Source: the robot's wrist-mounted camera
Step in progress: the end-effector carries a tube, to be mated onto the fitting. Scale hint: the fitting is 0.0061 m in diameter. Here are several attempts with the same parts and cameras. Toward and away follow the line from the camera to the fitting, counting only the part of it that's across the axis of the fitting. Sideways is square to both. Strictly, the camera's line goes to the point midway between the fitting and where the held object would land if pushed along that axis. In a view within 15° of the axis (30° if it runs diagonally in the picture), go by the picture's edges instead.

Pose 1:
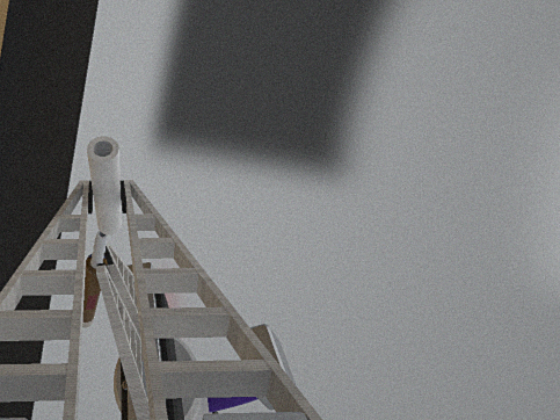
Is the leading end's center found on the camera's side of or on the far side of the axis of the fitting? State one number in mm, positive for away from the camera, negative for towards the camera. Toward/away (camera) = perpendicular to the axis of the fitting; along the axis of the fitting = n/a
-2

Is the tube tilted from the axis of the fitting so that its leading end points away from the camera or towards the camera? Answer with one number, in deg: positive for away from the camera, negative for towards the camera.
8
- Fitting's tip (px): (102, 233)
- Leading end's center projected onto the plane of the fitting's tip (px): (106, 238)

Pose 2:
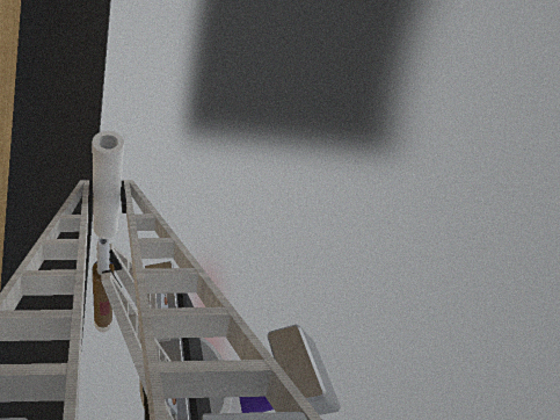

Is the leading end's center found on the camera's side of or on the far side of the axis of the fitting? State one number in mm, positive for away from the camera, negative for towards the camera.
2

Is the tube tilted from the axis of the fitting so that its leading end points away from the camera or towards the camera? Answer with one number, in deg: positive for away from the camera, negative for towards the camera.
-1
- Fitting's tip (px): (103, 241)
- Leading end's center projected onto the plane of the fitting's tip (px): (105, 237)

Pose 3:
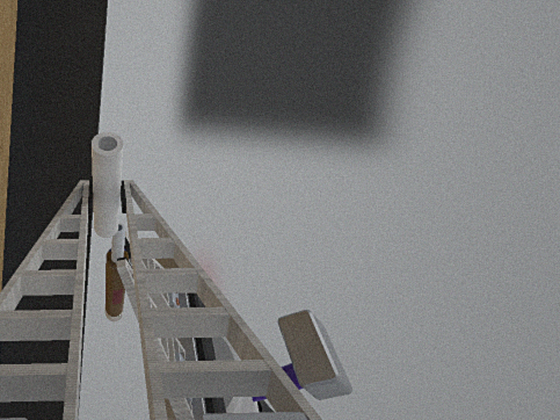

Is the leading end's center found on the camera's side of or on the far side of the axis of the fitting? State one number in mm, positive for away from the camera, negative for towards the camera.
-1

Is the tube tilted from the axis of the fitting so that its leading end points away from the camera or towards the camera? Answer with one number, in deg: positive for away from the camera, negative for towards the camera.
0
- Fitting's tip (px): (119, 227)
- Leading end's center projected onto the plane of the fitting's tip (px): (106, 228)

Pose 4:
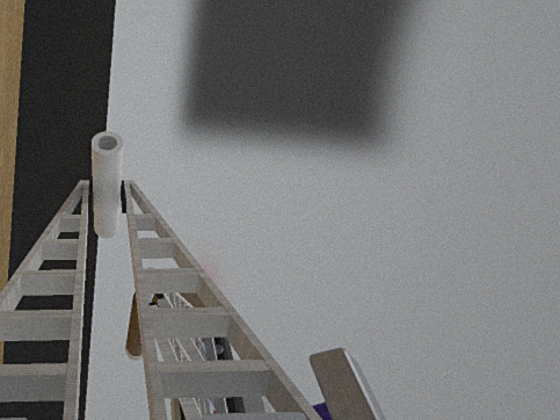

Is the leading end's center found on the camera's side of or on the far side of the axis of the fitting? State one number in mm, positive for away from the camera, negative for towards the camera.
15

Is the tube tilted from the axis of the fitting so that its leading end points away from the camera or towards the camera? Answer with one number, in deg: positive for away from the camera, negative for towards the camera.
0
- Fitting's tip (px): (150, 272)
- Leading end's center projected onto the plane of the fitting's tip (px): (106, 230)

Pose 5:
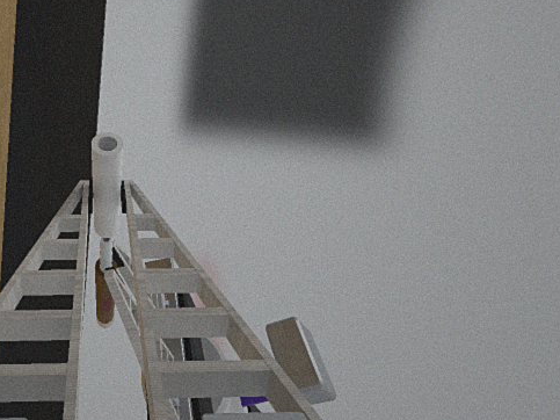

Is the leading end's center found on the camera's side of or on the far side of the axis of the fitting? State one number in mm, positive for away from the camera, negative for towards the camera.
0

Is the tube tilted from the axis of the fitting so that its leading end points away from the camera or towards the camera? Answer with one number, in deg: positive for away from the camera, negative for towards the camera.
0
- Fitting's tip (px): (106, 238)
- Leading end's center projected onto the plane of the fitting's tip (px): (106, 239)

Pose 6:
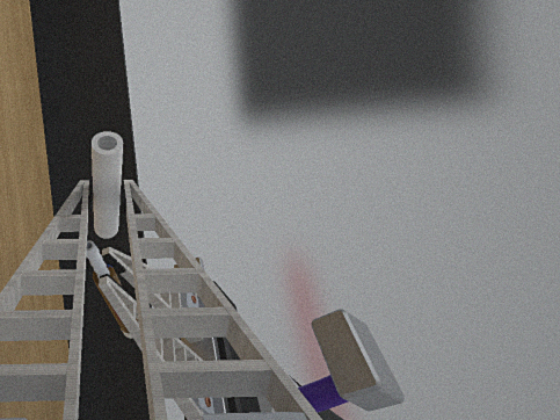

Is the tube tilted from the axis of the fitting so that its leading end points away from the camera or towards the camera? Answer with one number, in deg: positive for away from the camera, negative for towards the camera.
7
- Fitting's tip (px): (88, 245)
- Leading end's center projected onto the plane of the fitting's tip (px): (110, 236)

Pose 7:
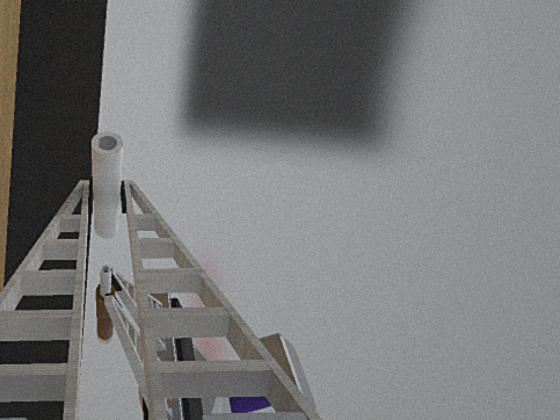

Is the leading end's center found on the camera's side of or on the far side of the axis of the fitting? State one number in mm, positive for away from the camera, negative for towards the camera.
0

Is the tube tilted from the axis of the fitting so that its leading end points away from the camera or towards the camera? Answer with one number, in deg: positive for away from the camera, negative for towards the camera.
0
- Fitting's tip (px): (105, 269)
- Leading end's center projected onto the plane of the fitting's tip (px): (105, 269)

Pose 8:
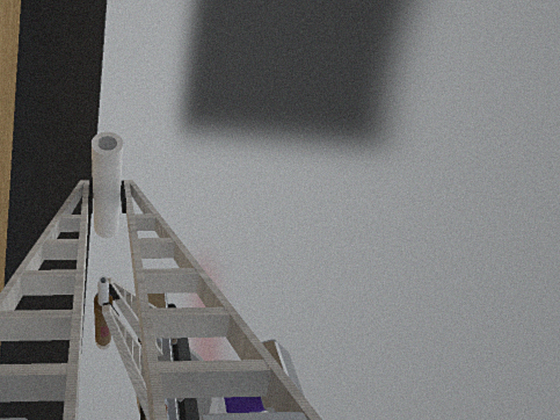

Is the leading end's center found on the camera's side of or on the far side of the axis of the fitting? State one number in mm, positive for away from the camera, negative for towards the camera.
2

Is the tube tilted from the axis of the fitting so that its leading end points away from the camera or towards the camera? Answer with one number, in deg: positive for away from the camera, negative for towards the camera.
0
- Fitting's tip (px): (103, 280)
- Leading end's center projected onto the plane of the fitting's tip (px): (105, 276)
